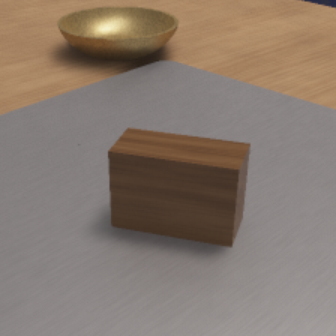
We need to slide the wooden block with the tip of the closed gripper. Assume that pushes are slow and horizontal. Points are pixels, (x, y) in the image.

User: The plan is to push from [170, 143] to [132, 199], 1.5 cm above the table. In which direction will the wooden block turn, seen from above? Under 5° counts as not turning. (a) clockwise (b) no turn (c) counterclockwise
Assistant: c
